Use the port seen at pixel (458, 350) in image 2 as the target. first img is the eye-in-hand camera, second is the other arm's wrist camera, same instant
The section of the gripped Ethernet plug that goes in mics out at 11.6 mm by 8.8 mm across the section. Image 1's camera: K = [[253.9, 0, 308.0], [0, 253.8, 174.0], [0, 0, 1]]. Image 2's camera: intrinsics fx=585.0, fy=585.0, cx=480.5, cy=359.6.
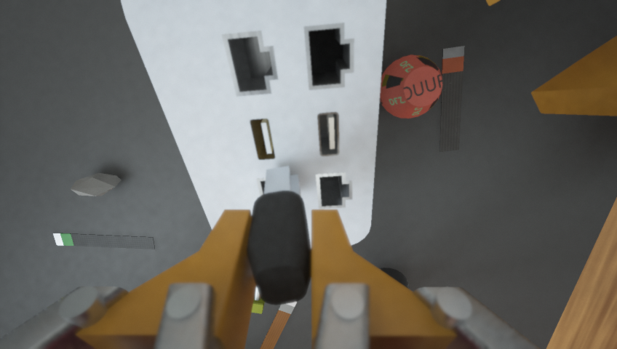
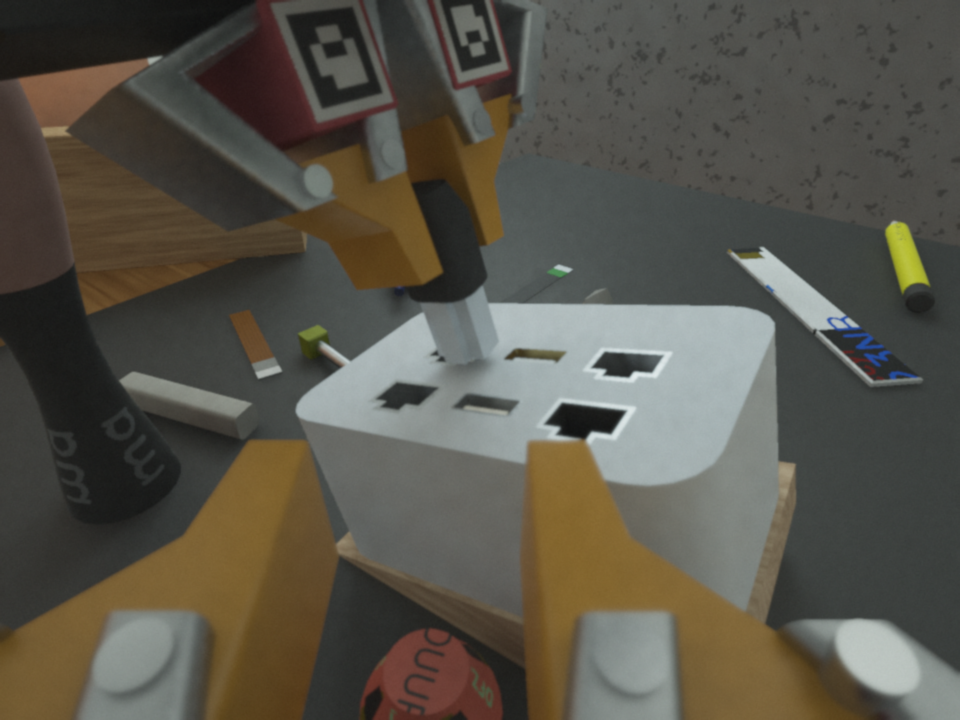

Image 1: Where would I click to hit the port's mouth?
(274, 195)
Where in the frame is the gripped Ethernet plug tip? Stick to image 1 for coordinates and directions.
(281, 183)
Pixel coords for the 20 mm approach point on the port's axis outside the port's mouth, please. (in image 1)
(265, 242)
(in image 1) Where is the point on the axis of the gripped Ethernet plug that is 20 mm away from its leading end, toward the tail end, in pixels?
(281, 228)
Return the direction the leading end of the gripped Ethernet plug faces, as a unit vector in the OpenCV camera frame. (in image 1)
[-0.09, -0.51, 0.86]
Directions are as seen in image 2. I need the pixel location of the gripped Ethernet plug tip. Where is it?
(469, 349)
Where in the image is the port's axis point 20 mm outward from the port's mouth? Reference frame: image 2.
(434, 266)
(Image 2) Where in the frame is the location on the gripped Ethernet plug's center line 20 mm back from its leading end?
(441, 265)
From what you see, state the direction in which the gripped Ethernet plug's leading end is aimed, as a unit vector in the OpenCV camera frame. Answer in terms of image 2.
[0.26, 0.81, 0.52]
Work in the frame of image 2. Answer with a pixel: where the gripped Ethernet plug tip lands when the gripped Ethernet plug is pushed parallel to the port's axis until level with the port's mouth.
(472, 359)
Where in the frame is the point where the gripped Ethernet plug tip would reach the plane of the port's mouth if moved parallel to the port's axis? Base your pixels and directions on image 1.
(281, 179)
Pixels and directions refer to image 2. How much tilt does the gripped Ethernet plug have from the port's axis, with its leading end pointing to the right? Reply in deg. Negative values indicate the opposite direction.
2.4
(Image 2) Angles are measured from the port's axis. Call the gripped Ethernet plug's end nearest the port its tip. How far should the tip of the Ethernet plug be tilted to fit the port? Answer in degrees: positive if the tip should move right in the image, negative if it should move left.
-2.4°
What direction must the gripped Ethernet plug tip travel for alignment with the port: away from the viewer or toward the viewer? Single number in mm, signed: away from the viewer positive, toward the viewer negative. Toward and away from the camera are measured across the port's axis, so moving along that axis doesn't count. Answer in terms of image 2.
6.6
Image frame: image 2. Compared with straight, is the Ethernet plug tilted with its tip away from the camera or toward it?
It's tilted with its tip away from the camera.
